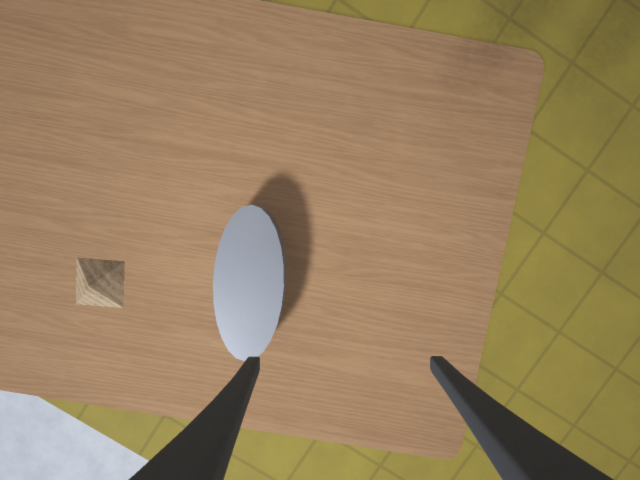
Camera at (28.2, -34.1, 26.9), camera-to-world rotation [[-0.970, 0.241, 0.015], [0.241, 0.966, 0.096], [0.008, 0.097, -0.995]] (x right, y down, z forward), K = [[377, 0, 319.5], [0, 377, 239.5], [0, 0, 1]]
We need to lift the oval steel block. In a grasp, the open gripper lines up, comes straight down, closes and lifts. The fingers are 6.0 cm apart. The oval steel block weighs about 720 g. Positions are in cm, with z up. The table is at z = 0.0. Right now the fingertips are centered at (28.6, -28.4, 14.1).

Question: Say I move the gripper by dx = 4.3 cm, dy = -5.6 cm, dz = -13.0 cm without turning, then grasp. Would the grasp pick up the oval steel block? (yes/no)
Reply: no

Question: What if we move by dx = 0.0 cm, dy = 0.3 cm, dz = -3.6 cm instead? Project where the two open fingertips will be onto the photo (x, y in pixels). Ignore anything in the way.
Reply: (274, 336) and (407, 335)

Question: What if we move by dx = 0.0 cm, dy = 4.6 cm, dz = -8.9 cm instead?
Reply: (302, 372) and (402, 372)
